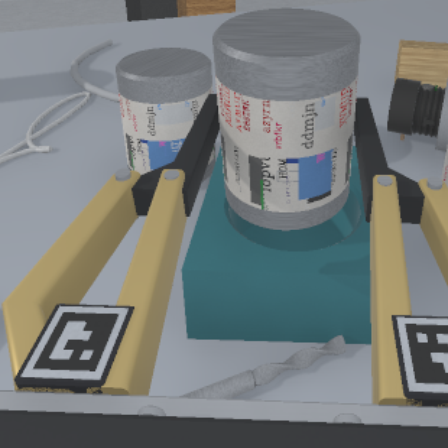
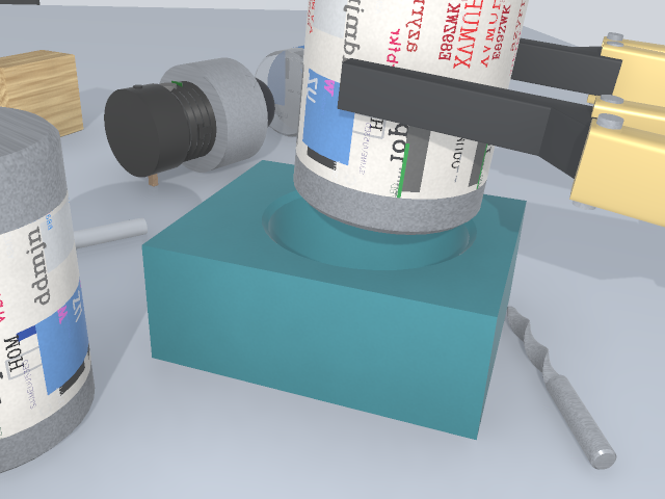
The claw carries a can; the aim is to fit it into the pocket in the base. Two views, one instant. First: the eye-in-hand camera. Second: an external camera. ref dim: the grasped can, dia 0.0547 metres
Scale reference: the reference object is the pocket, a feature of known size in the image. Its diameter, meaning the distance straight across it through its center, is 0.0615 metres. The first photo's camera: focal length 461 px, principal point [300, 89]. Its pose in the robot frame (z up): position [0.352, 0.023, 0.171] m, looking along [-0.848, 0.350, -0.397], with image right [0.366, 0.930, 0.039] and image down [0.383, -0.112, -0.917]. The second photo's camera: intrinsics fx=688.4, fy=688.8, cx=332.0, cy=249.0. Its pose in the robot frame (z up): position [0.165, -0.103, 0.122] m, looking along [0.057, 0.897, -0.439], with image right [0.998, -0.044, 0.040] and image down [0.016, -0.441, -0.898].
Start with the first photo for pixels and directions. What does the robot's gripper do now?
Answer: Swing the can's upper end 5° farther from the camera, pivoting on its lower end. Shift the can 3.6 mm right and 5.6 mm farther from the camera. Then guide it straight in.
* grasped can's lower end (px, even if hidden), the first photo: [287, 188]
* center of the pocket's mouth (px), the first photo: [294, 201]
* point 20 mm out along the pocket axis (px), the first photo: [296, 164]
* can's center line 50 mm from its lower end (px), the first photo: [287, 89]
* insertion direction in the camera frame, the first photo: [-0.04, 0.92, 0.40]
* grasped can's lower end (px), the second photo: [386, 193]
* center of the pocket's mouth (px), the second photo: [368, 220]
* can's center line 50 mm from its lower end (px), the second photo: [413, 17]
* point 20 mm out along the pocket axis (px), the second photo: [373, 157]
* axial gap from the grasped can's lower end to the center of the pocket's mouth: 11.0 mm
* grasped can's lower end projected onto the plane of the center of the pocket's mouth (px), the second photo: [383, 227]
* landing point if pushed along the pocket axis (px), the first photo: [286, 208]
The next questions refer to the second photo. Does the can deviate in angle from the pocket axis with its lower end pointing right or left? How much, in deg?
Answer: left, 4°
